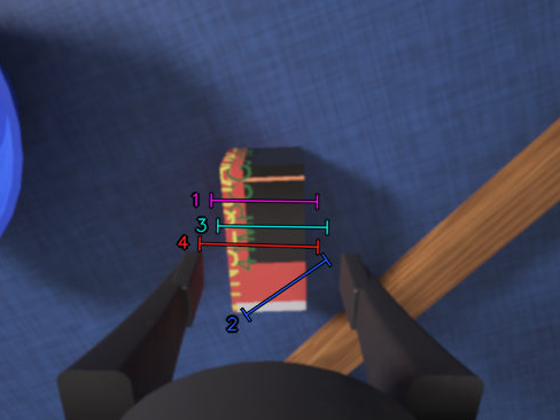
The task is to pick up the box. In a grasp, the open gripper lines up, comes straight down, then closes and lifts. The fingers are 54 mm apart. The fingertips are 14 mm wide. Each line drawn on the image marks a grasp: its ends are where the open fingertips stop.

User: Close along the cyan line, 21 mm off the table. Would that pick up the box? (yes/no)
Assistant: yes
